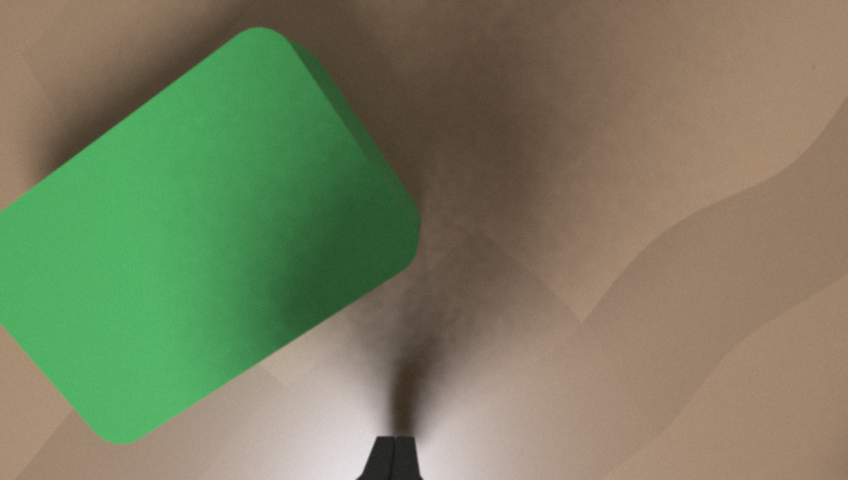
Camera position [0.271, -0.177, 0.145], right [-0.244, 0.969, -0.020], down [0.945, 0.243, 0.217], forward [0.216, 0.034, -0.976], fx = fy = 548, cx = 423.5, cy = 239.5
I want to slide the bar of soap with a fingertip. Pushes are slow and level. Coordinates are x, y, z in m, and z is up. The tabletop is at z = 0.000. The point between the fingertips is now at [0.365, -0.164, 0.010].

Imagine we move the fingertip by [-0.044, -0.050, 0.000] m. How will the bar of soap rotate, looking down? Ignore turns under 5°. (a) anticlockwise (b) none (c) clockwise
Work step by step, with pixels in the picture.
The push goes from [395, 465] to [247, 276].
In the picture, it goes mostly up.
The center of mass is at [208, 240]. Projected to the push's height, it's at [214, 237].
The push's line passes through the center of mass.
Pushing up, through the center of mass, slides it with almost no turn.
Answer: b
